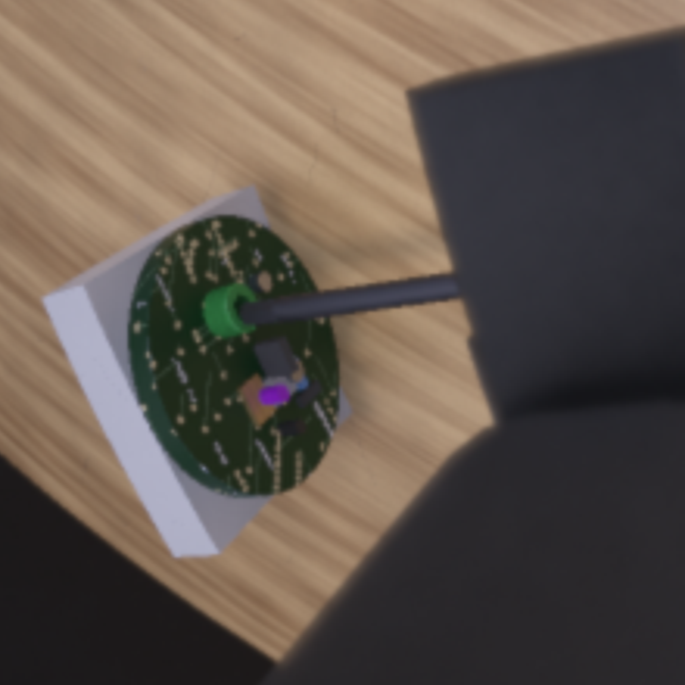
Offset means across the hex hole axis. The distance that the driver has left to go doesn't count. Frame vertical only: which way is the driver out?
Toward the bottom

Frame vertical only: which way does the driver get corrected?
Toward the top

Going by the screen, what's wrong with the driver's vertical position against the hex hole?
It's low

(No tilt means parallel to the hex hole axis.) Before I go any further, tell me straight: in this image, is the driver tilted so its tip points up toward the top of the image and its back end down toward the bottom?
Yes

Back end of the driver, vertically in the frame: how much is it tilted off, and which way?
4.3°, down

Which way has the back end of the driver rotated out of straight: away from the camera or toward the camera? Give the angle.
Away from the camera, 2.6°

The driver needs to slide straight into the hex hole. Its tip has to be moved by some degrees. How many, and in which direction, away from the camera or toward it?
2.6 degrees, away from the camera.

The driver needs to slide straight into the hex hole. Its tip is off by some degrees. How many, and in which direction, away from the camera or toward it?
2.6 degrees, toward the camera.
